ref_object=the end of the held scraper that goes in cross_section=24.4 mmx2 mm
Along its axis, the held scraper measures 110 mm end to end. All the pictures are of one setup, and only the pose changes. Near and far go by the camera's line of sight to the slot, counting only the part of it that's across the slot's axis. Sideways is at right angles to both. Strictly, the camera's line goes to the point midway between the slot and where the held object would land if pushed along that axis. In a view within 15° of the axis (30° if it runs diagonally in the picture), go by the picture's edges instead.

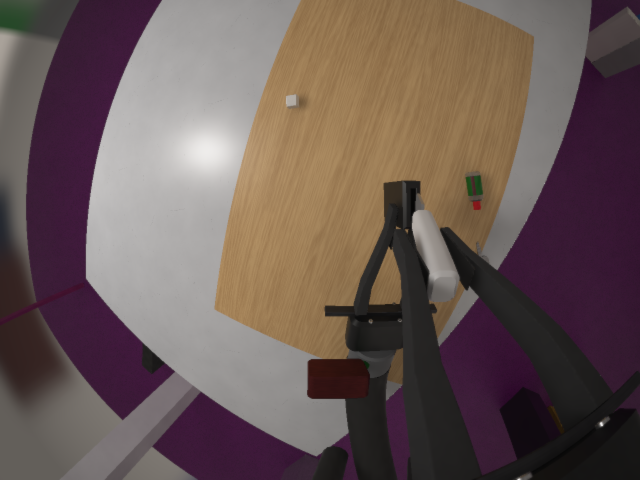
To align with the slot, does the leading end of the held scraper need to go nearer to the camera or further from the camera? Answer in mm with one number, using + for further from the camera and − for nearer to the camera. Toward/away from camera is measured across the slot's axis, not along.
0.0
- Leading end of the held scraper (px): (416, 205)

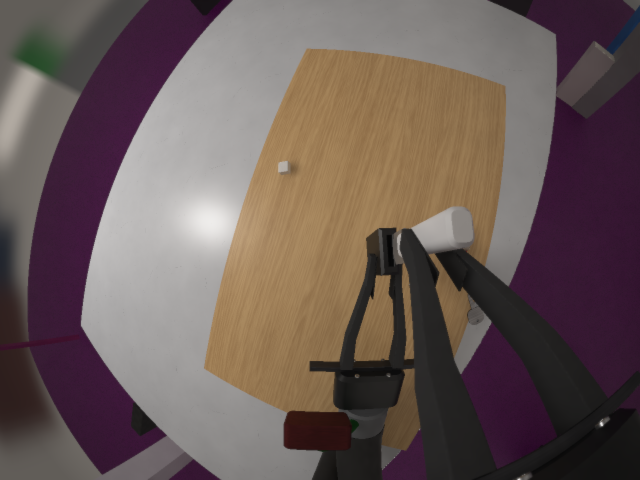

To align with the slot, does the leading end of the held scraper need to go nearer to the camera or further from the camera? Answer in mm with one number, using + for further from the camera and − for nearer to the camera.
0.0
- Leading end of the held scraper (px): (393, 249)

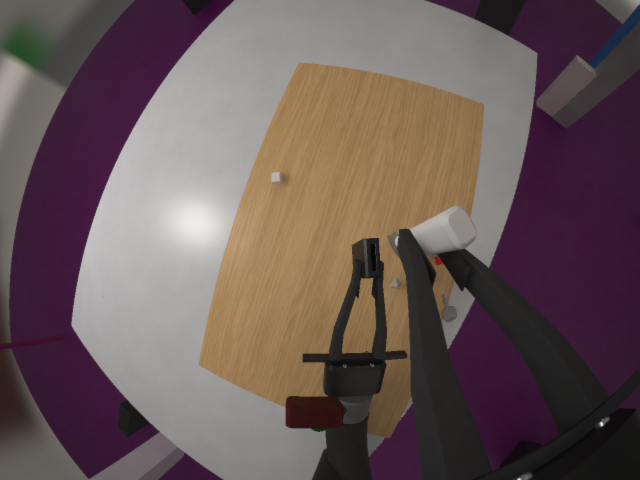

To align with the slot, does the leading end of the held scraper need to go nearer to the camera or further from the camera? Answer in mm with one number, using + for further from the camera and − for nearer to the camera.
-2.9
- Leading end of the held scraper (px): (393, 249)

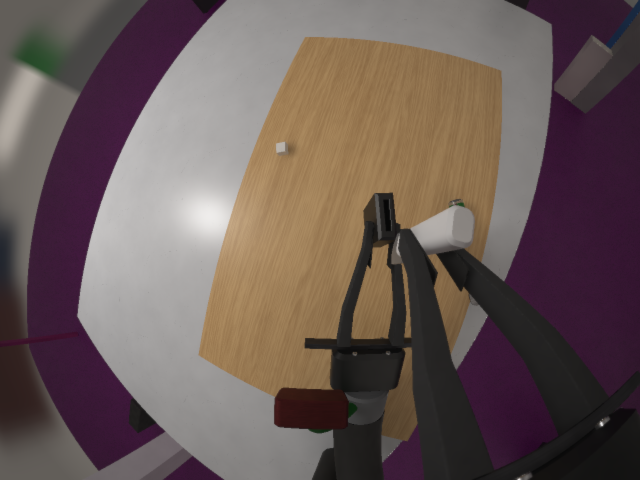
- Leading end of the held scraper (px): (393, 250)

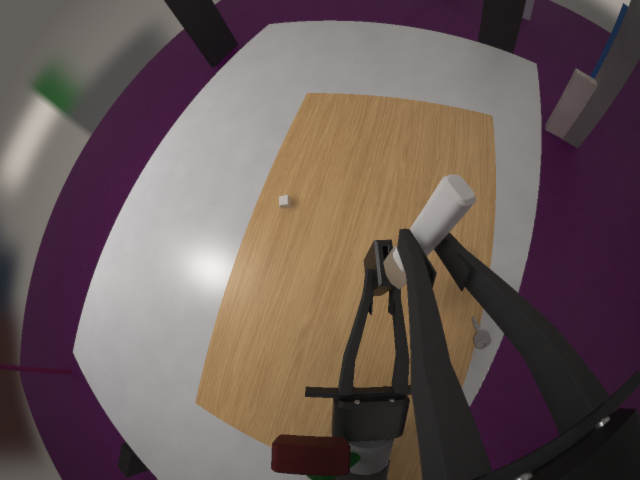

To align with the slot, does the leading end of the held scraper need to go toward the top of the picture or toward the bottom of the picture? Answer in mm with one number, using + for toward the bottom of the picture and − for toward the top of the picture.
-17.5
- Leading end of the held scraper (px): (388, 278)

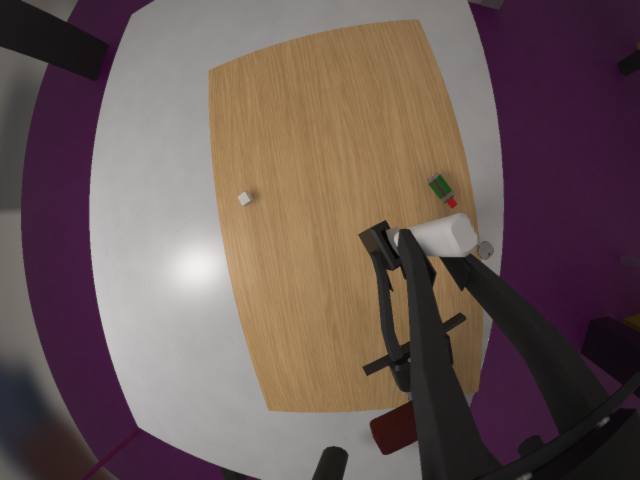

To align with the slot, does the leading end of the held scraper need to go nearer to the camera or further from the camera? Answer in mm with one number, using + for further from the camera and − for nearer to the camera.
+1.0
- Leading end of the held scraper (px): (391, 244)

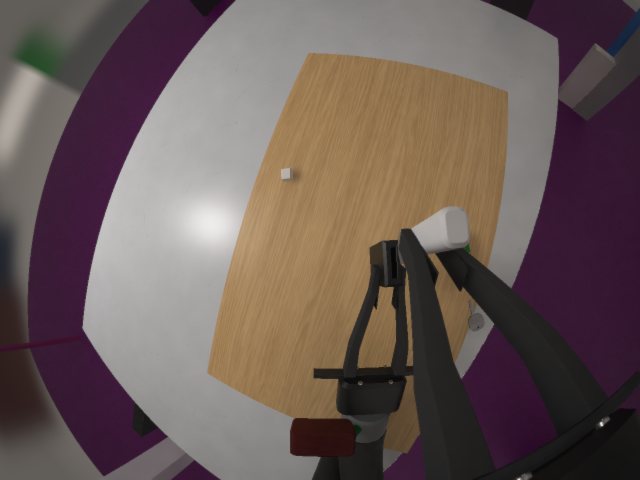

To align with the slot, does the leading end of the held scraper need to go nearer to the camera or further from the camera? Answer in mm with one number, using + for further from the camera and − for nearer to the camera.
-2.4
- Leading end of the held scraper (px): (398, 249)

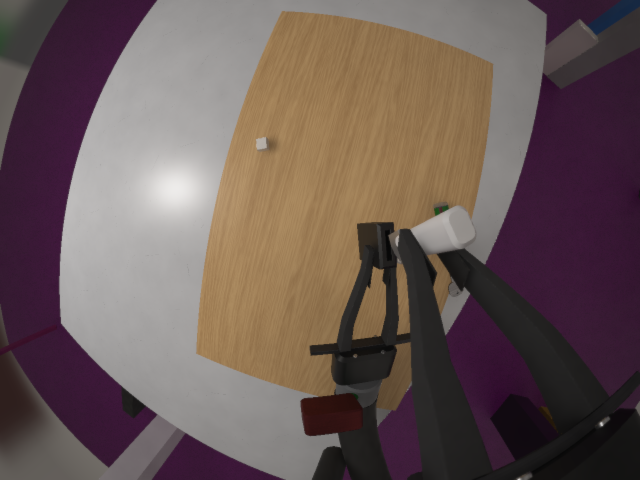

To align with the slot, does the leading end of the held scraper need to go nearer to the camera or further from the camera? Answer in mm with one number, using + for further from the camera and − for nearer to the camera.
+2.3
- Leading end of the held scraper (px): (393, 249)
